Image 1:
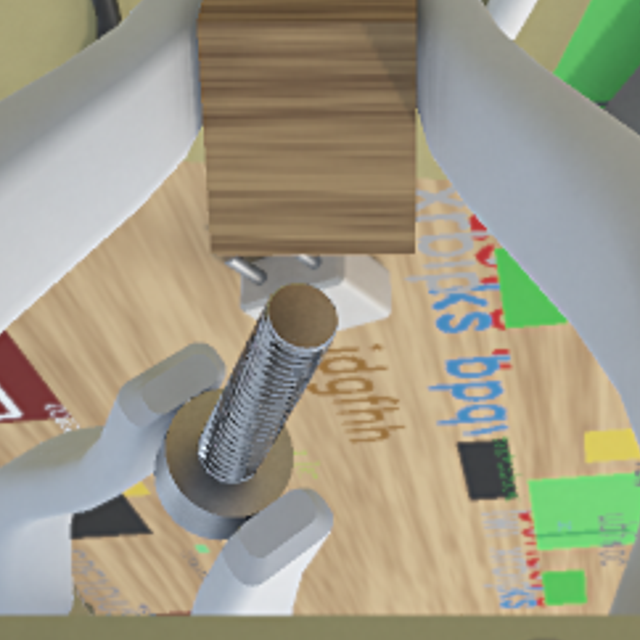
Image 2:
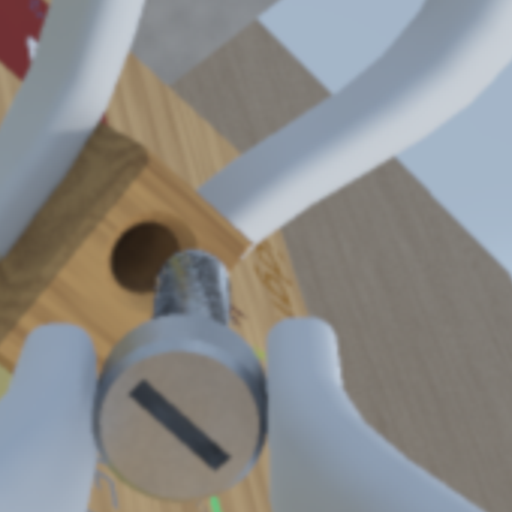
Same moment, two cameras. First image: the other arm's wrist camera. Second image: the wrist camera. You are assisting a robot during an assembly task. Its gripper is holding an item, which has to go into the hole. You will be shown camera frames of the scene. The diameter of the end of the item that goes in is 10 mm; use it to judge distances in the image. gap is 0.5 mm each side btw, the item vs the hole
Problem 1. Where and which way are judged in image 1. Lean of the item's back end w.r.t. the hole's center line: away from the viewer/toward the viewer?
away

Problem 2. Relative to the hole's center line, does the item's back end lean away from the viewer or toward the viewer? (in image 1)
away
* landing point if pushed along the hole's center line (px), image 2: (144, 250)
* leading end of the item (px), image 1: (303, 315)
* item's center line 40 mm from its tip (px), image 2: (182, 398)
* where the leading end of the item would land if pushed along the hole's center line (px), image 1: (299, 204)
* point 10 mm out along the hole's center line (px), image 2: (179, 281)
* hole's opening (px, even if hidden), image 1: (316, 201)
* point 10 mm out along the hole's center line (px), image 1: (317, 266)
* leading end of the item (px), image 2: (193, 284)

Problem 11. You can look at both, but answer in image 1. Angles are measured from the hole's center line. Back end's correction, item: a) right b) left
a

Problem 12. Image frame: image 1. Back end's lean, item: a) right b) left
b
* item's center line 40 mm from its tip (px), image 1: (228, 455)
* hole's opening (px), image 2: (150, 261)

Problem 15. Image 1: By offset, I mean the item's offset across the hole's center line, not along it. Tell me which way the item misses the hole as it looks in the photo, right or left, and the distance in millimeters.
Left, 2 millimeters

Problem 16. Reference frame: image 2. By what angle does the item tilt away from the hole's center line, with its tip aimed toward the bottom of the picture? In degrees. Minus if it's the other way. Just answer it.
0
